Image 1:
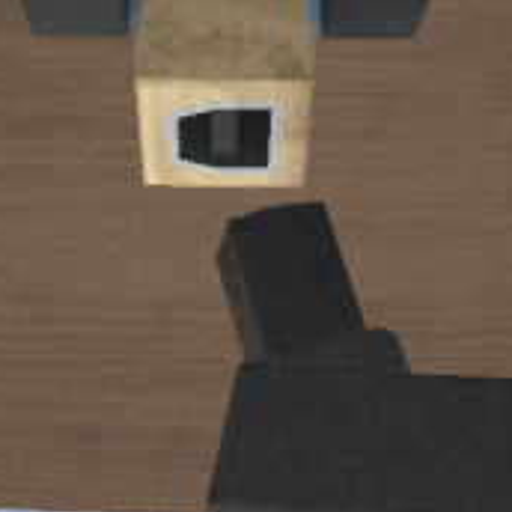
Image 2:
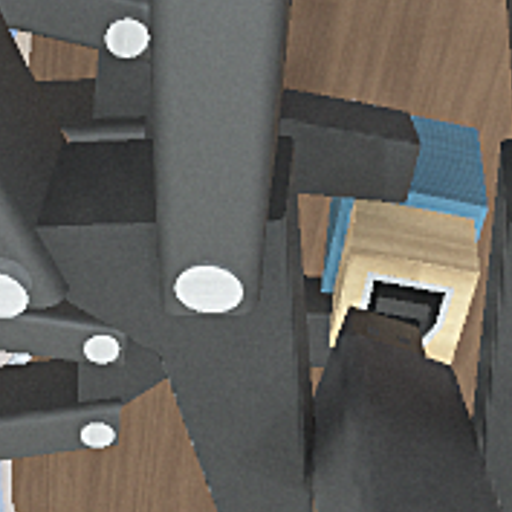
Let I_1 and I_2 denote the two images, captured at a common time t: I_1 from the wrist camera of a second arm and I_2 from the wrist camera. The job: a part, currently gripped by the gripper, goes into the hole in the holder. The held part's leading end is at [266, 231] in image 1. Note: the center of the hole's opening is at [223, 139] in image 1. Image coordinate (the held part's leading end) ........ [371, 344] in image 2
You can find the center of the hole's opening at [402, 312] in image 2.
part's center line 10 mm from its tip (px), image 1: [301, 346]
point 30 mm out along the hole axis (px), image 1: [221, 471]
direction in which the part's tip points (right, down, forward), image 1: [-0.24, -0.77, 0.58]
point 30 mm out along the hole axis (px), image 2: [402, 486]
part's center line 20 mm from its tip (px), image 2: [389, 428]
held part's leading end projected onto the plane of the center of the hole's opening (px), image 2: [373, 284]
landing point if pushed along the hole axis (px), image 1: [263, 109]
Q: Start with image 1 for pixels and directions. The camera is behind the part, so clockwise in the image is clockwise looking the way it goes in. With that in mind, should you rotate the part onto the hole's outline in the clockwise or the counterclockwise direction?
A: Rotate it in the counterclockwise direction.
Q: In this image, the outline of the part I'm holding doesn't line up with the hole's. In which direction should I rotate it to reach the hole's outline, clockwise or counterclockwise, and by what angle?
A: Counterclockwise, 10°.
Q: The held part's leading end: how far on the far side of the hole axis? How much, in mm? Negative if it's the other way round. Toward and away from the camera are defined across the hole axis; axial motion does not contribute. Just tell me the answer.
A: -4.2
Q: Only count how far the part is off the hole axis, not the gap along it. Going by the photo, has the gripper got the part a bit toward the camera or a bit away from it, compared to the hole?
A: A bit toward the camera, 4.2 mm.
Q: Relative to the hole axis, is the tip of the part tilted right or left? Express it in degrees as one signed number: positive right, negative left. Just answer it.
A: -14
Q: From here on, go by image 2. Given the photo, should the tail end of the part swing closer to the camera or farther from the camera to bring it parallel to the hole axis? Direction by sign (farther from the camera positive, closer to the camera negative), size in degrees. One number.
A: 14
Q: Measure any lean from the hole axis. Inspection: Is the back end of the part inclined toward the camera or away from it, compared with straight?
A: The back end is inclined 14° toward the camera.
